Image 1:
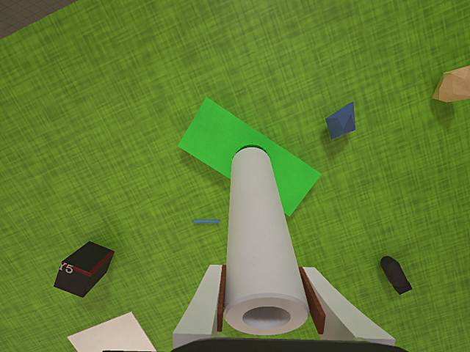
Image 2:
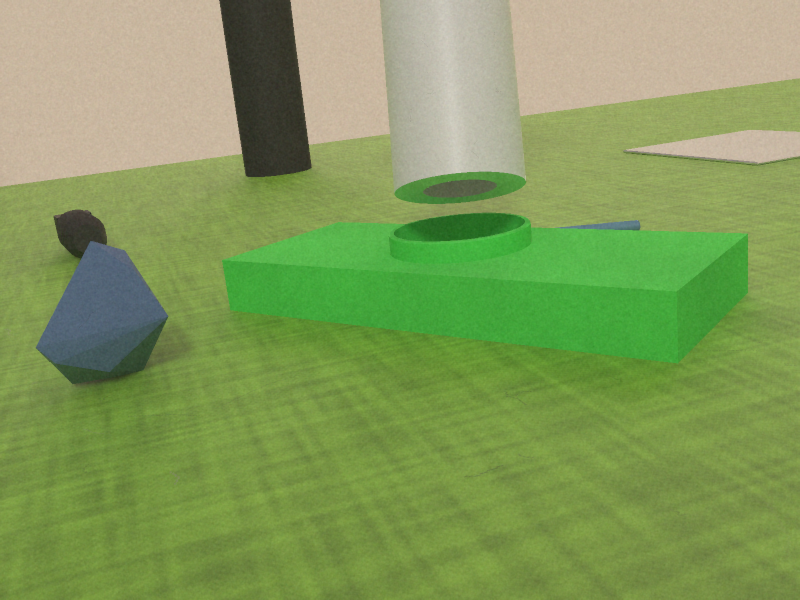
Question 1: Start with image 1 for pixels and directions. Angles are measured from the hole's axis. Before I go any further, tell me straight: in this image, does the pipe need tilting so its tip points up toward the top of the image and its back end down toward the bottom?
No
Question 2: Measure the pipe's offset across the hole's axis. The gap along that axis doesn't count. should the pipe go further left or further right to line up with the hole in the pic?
further right
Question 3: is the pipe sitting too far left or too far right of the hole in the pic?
too far left
